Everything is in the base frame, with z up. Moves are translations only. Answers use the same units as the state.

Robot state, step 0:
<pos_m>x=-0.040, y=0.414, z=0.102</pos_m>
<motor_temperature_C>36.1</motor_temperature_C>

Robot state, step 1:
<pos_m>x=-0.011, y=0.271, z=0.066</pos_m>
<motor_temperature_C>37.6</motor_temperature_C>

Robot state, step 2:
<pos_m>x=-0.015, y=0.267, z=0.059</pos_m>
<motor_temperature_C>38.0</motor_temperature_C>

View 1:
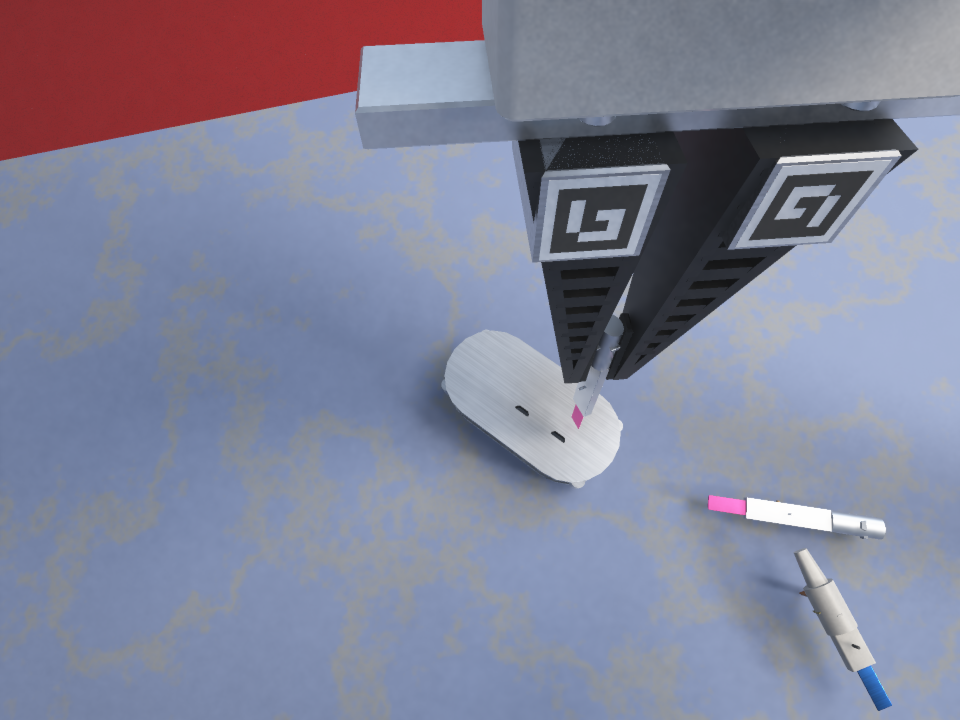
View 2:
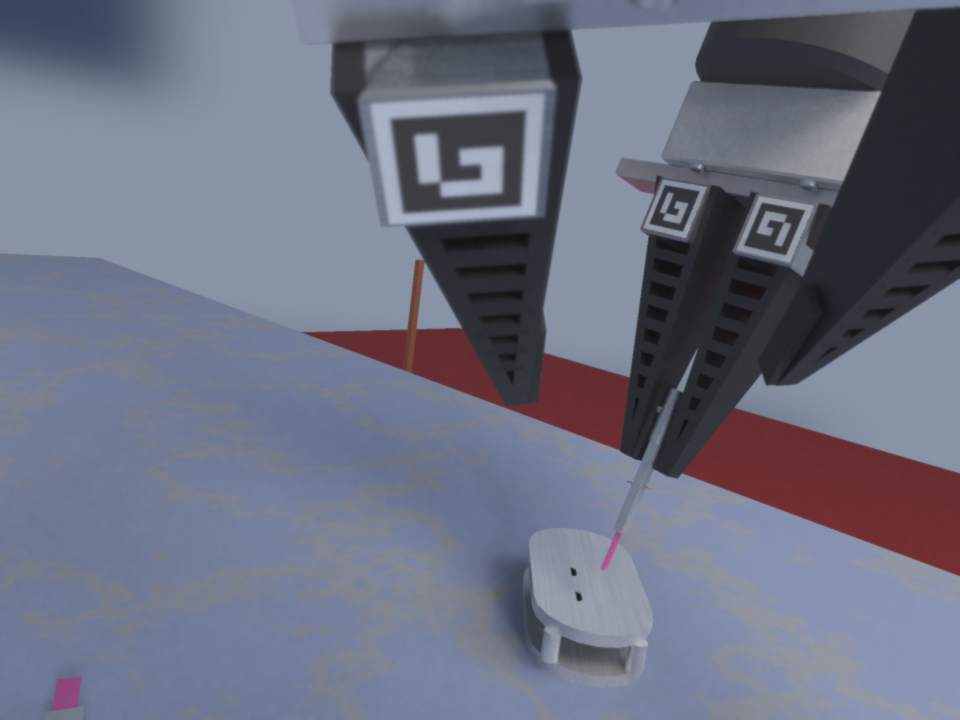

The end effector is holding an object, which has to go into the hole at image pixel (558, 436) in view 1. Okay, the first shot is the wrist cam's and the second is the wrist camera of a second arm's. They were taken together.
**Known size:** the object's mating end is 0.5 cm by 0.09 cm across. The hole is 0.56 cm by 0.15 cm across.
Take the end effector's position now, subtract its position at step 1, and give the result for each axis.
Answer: x=-0.004, y=-0.004, z=-0.007
